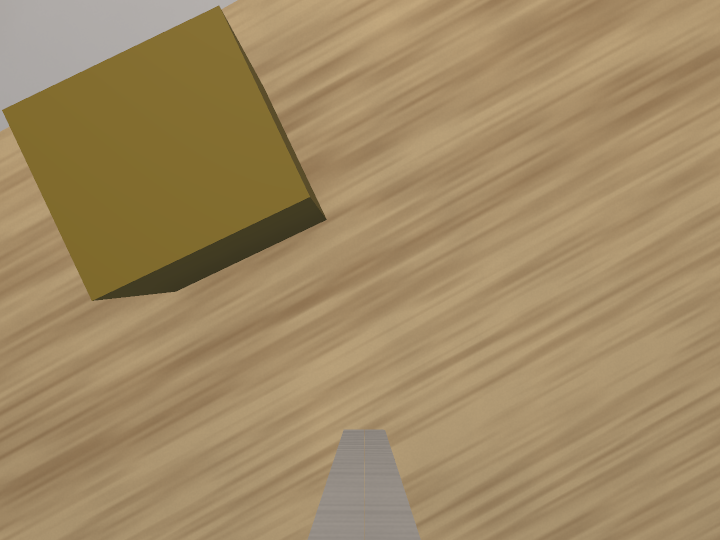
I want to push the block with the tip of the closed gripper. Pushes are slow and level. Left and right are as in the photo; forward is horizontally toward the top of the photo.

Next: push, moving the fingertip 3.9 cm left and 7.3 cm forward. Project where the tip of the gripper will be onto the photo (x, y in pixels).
(235, 200)

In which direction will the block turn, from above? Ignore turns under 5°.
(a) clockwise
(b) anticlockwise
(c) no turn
b

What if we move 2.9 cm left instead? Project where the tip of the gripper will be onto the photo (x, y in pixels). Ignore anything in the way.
(268, 438)

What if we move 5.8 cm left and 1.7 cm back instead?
(174, 494)

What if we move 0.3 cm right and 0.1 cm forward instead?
(375, 435)

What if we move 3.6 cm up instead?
(364, 499)

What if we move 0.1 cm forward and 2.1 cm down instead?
(364, 415)
